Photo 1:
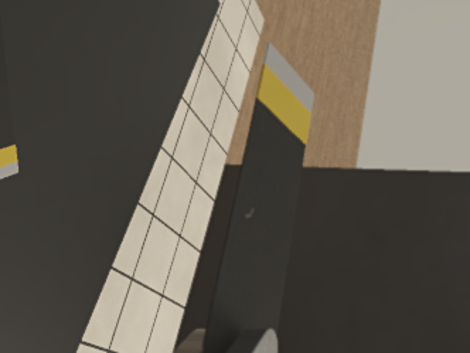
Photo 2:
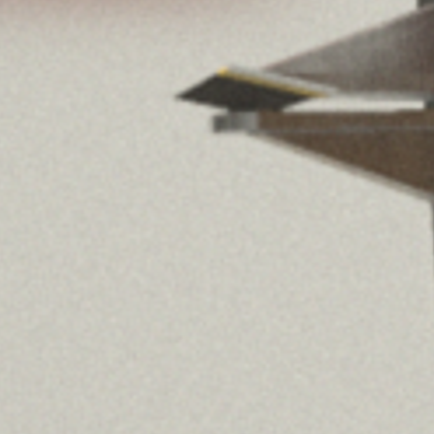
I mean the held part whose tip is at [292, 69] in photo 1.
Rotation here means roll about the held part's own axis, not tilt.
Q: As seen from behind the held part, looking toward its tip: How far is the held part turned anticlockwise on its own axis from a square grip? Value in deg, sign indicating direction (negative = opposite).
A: 16

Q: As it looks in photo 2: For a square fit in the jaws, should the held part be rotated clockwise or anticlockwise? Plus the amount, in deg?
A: anticlockwise, 16 degrees

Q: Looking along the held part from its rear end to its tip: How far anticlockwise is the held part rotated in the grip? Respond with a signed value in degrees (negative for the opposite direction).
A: 16
